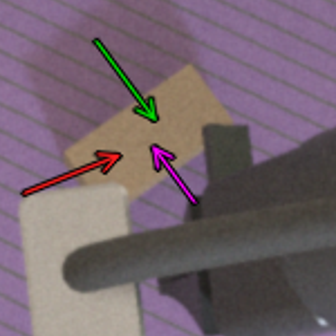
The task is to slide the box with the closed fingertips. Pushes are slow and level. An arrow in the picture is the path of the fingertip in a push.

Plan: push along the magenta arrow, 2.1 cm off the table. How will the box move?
It slides along with almost no turn.
